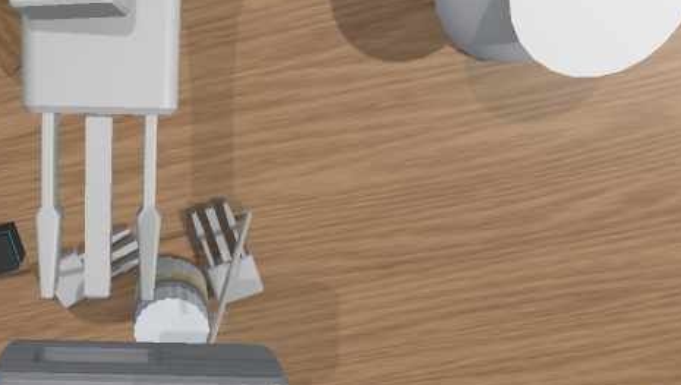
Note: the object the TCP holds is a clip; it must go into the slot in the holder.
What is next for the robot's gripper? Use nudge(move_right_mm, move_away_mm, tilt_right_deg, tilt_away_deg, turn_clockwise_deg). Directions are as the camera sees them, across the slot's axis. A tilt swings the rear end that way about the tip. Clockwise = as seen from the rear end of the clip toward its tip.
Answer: nudge(0.1, -0.2, 0, 0, 0)
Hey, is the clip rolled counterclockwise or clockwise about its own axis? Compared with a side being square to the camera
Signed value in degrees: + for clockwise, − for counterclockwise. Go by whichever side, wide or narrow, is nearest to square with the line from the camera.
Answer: 3
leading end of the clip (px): (98, 293)
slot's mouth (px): (97, 355)
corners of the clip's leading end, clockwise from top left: (46, 286), (152, 289), (153, 299), (40, 297)
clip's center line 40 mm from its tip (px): (101, 27)
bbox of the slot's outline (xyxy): [30, 346, 161, 365]
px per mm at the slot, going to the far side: 2.0
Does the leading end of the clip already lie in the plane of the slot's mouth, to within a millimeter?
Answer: no
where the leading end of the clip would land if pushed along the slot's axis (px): (97, 355)
